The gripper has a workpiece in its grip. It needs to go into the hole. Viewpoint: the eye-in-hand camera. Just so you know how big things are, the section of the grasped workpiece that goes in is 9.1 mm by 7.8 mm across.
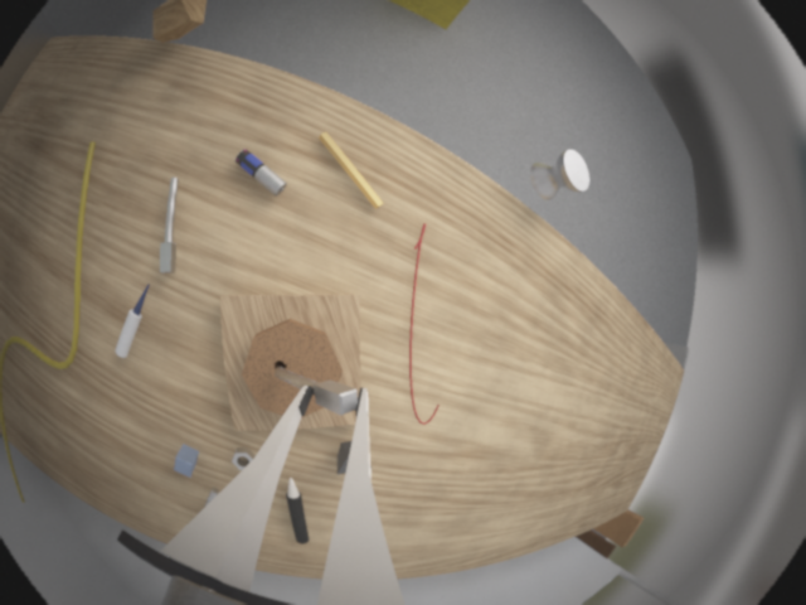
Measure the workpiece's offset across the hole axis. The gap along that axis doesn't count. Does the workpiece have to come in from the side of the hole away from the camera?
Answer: Yes
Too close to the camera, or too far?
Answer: Too far.
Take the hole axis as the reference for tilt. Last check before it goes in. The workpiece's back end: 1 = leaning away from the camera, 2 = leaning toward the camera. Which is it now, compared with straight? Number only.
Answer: 2
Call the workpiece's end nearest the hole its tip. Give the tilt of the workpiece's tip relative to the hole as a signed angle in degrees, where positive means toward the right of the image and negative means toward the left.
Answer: -27°
